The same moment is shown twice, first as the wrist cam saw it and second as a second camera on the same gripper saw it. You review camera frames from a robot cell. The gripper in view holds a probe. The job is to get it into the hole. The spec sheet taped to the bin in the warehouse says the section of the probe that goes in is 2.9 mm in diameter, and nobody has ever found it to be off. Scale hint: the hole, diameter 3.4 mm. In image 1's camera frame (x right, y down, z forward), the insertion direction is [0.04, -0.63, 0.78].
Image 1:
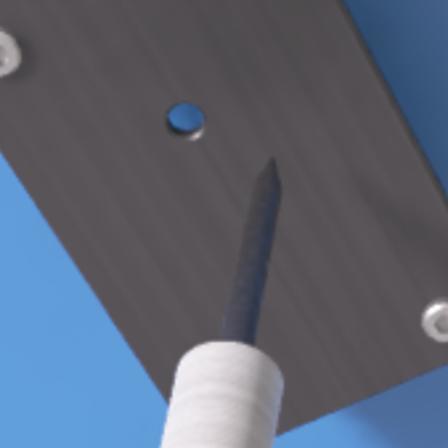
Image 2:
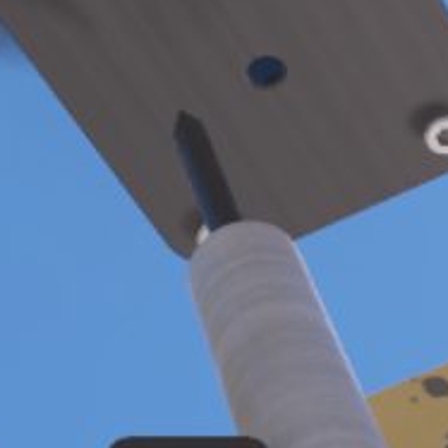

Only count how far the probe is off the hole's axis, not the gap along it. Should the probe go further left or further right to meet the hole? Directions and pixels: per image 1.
left
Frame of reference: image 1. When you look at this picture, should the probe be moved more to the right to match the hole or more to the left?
left
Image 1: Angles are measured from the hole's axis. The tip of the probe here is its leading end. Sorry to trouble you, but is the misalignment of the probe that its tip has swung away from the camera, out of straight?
No
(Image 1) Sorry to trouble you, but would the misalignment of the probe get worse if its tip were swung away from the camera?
No
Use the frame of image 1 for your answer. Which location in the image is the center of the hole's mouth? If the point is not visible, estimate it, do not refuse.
x=185, y=121
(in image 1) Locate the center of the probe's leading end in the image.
x=272, y=158
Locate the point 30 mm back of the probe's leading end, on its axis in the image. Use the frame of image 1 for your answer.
x=227, y=392
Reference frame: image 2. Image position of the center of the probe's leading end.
x=181, y=111
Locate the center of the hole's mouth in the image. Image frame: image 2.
x=265, y=73
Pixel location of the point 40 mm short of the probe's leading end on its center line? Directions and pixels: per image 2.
x=275, y=353
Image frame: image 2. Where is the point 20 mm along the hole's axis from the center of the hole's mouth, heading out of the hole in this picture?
x=287, y=213
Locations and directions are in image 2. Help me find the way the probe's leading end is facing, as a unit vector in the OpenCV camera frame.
[-0.15, -0.40, 0.90]
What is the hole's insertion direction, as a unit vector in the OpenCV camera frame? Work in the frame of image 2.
[-0.04, -0.58, 0.81]
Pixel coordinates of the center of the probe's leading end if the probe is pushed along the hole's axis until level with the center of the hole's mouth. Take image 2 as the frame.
x=177, y=71
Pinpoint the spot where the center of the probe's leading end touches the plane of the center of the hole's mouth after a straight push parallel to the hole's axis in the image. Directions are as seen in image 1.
x=272, y=127
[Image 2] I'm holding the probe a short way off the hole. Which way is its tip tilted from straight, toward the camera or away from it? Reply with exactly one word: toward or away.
away
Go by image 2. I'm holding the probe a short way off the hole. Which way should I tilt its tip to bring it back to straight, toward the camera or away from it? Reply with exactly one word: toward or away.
toward
